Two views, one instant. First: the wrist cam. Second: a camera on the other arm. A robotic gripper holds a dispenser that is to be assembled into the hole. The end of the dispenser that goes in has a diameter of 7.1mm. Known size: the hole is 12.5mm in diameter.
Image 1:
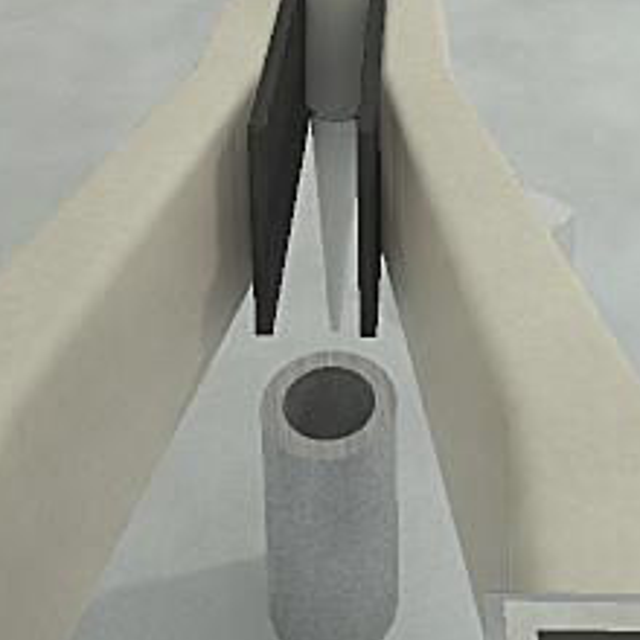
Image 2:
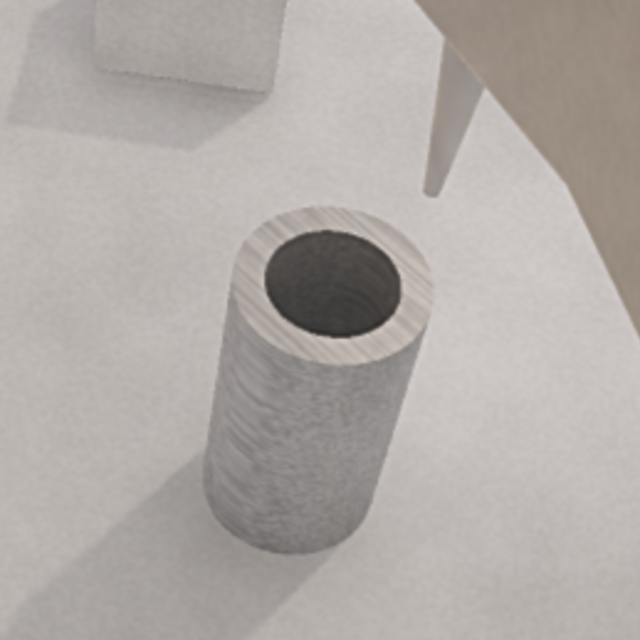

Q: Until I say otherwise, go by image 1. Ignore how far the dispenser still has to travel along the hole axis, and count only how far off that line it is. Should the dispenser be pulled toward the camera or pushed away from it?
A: pushed
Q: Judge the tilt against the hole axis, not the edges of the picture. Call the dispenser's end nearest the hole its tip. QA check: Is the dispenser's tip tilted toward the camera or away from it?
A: The tip is tilted 2° toward the camera.
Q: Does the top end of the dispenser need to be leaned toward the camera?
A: Yes
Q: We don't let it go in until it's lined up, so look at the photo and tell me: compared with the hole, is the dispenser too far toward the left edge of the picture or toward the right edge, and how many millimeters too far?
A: Toward the right edge, 1.1 mm
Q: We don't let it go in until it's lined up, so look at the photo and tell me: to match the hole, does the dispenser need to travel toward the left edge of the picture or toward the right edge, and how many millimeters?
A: Toward the left edge, 1.1 mm
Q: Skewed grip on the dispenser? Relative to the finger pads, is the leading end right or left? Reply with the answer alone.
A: left
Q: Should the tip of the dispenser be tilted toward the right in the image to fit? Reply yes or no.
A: yes
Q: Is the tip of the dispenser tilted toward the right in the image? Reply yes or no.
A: no
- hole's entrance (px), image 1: (329, 402)
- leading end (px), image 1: (335, 327)
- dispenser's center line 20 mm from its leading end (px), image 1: (337, 183)
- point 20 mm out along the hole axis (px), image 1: (326, 274)
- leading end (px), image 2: (431, 191)
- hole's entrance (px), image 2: (333, 283)
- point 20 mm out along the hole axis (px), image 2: (369, 123)
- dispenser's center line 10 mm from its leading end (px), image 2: (457, 95)
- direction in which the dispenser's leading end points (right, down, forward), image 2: [-0.03, 0.55, 0.84]
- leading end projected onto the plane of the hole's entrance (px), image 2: (392, 328)
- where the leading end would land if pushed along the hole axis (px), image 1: (338, 444)
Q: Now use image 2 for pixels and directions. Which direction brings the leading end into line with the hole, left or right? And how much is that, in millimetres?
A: 6.1 mm left
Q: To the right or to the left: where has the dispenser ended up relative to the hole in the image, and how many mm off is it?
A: To the right, 6.1 mm
